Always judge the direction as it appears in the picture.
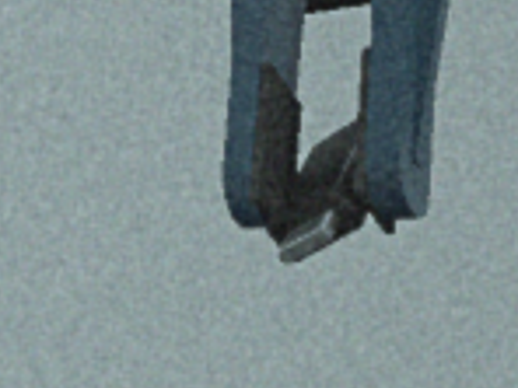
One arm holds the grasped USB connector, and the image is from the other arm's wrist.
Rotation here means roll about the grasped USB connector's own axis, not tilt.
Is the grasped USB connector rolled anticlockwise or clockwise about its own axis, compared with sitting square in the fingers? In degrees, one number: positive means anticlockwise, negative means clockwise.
25.6
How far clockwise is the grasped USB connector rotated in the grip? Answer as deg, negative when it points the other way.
-25.6
